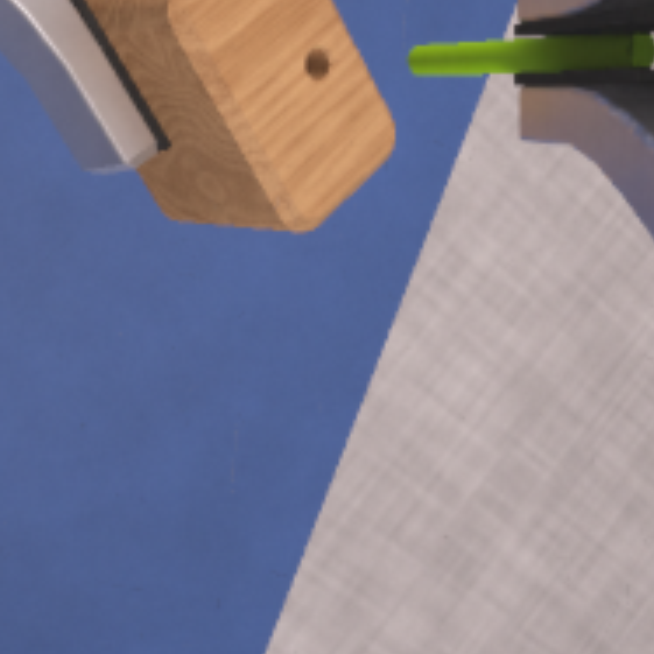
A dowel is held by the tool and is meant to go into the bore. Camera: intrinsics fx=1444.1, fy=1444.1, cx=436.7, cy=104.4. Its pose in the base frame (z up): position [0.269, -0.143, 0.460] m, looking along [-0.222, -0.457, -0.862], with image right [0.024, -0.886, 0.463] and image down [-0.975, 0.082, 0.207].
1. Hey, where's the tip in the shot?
(419, 60)
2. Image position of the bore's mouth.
(319, 64)
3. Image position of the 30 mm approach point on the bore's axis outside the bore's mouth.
(465, 58)
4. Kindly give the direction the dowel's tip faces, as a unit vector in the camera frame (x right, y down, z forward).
[-0.54, 0.00, 0.84]
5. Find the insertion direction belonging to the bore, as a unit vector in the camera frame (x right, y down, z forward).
[-0.69, 0.01, 0.72]
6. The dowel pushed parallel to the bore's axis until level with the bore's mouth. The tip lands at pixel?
(329, 64)
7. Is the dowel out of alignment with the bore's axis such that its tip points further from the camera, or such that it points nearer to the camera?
further
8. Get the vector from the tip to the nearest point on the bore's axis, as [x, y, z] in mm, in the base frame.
[0.2, 1.8, 0.5]
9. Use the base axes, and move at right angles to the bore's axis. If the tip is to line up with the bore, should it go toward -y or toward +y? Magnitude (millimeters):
+y, 1.8 mm
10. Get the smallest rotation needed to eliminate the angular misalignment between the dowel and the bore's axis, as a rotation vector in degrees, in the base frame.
[11, 0, -2]
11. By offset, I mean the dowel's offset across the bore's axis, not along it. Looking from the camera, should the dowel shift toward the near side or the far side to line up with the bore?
Near side
